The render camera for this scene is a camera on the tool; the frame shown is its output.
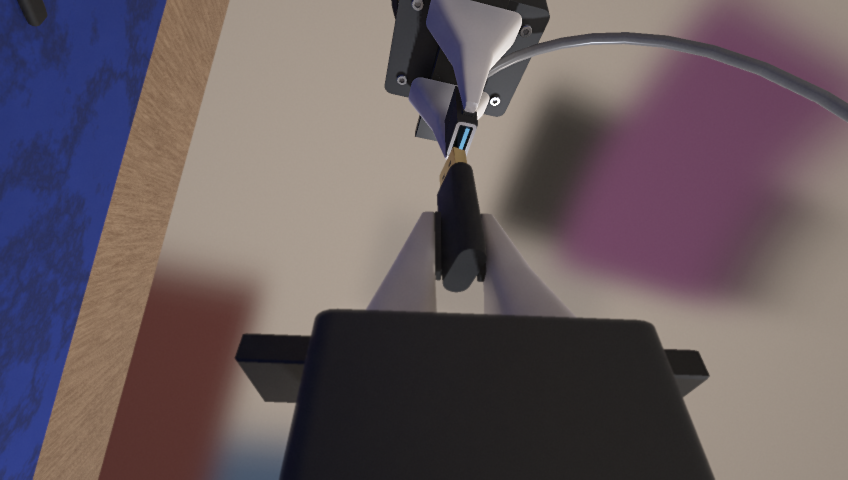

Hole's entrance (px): [461, 141]
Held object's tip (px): [452, 163]
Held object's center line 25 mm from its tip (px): [457, 208]
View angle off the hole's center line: 35°
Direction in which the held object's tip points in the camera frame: [0.01, -0.67, 0.74]
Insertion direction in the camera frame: [0.03, -0.75, 0.66]
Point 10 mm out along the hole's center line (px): [462, 158]
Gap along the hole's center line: 12.0 mm
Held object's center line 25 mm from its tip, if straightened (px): [454, 216]
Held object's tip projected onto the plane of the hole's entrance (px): [451, 142]
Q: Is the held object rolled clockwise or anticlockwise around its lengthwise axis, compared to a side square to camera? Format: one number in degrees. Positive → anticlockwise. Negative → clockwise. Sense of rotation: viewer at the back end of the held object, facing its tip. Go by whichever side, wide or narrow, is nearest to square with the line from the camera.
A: -29
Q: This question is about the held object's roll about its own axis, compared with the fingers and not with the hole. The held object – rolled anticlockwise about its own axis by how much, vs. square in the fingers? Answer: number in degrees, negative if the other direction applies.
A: -19
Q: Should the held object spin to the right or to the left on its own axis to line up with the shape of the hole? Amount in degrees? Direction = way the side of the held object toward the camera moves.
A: Left, 7°
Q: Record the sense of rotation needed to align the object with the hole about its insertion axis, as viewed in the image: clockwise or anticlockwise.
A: anticlockwise
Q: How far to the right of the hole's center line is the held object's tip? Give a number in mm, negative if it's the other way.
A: -3.6
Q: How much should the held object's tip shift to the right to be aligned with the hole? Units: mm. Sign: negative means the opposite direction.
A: 3.6
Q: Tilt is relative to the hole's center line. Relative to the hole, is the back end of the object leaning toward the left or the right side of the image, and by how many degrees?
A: Toward the right side, 2 degrees
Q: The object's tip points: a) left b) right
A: a
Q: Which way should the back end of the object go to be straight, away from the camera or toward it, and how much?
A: Away from the camera, 6 degrees.
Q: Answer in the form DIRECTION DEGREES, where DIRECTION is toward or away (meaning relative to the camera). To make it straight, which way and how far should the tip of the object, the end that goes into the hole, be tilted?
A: toward 6
